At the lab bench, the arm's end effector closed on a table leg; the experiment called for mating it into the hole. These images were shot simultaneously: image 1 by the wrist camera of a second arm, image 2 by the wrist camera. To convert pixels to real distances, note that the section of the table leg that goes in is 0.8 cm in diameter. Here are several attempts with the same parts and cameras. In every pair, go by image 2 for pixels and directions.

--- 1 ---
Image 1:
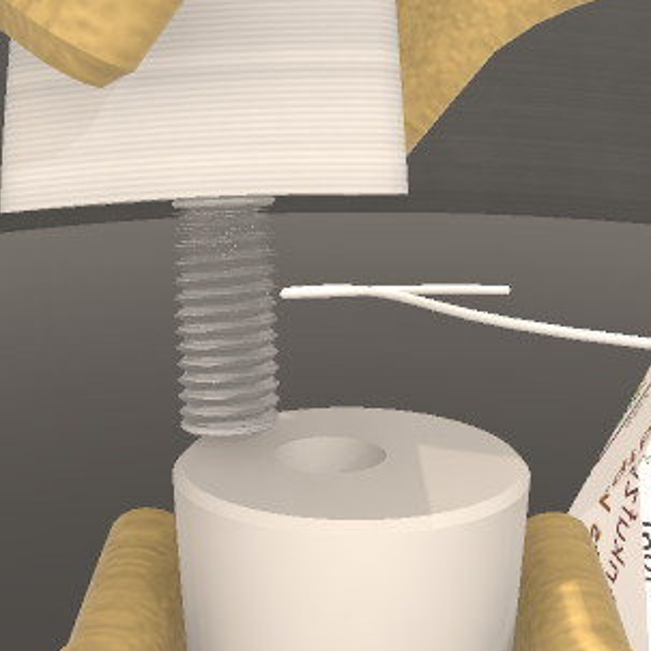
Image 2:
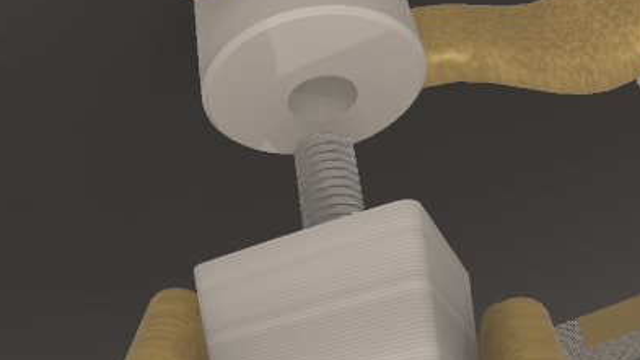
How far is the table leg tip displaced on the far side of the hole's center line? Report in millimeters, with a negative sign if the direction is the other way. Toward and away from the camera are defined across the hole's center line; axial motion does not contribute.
9
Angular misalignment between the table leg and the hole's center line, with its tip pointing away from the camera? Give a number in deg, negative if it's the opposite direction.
-2
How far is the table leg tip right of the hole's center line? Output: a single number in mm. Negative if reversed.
-1
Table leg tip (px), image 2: (323,148)

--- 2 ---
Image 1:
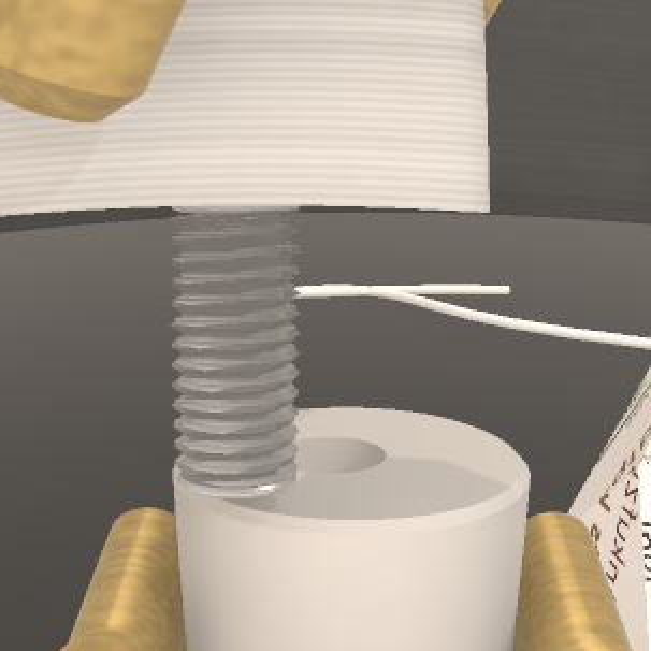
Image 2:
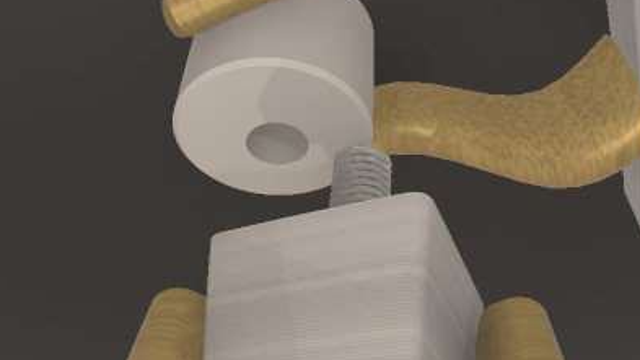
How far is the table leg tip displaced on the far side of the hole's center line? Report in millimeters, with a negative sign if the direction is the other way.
1
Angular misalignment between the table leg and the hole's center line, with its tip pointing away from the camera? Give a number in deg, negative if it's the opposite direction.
0
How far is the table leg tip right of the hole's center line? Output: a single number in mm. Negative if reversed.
12
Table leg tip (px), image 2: (362,163)

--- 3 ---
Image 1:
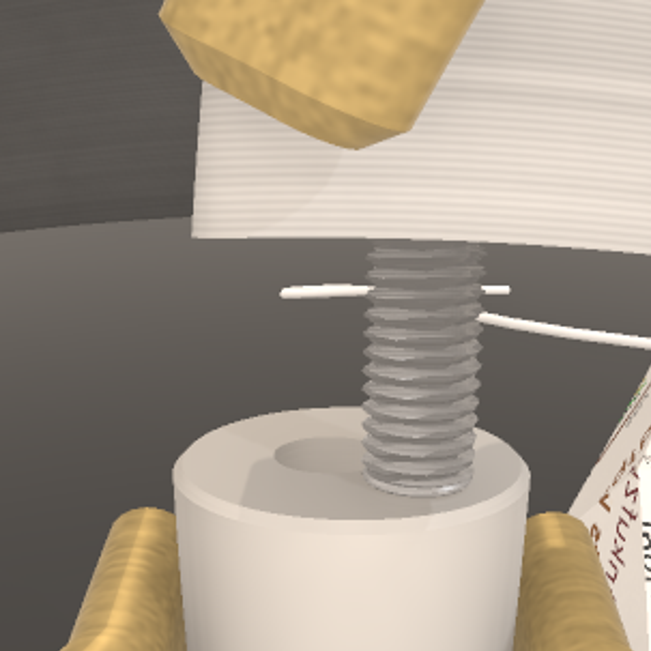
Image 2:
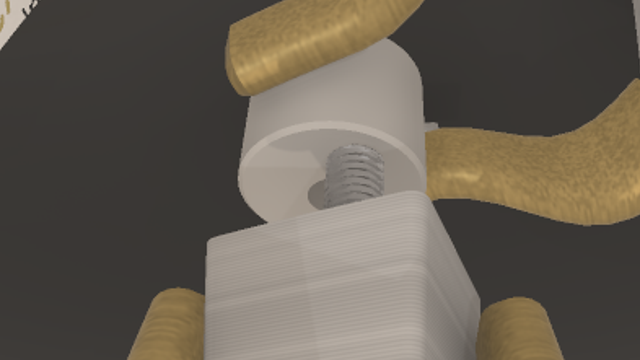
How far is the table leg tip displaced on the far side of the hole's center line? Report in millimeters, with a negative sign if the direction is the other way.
-8
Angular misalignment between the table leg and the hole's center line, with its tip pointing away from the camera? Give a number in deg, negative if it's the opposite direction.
0
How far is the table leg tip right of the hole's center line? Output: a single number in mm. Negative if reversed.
2
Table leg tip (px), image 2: (355,162)

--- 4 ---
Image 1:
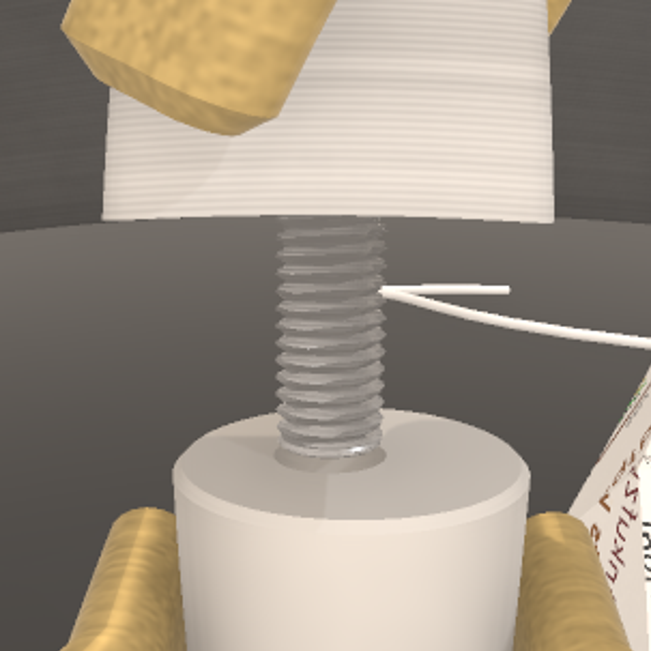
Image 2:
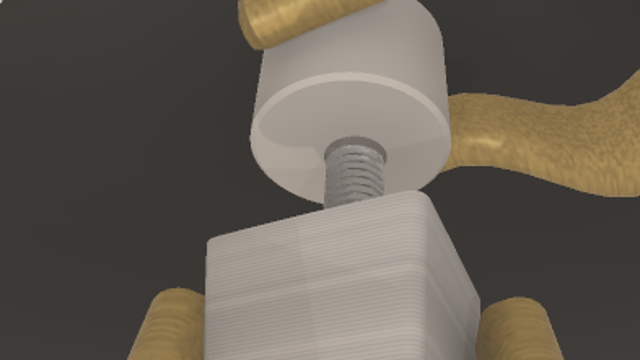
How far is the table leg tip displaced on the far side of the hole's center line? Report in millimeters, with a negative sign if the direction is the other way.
0
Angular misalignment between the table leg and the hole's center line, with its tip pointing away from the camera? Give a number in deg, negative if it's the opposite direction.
0
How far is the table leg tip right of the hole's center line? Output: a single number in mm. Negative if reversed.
0
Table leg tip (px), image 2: (355,162)
